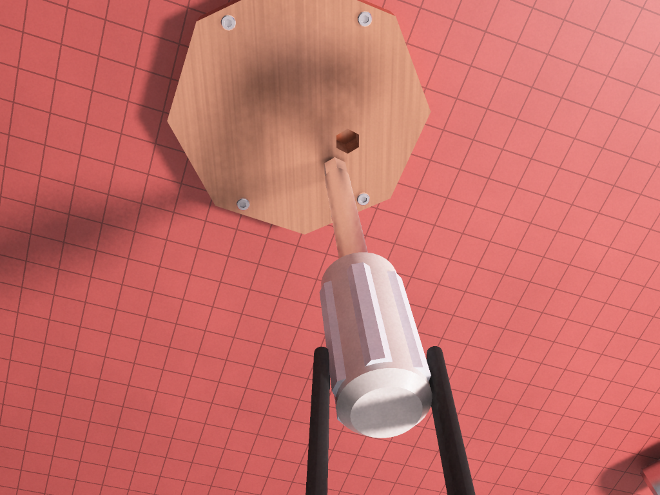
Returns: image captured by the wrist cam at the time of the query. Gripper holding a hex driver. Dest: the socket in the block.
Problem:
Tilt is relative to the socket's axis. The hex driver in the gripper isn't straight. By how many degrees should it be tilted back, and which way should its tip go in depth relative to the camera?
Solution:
6°, tip away from the camera

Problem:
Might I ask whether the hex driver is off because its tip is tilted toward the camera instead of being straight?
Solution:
Yes

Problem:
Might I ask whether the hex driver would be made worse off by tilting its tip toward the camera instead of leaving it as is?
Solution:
Yes

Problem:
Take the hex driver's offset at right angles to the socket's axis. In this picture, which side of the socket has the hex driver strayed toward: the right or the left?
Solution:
It has strayed toward the left.

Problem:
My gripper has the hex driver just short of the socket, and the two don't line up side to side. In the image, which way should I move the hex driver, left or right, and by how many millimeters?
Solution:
Right, 7.5 mm

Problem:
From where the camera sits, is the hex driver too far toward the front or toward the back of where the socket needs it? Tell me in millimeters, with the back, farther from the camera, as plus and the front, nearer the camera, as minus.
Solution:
+8.9 mm
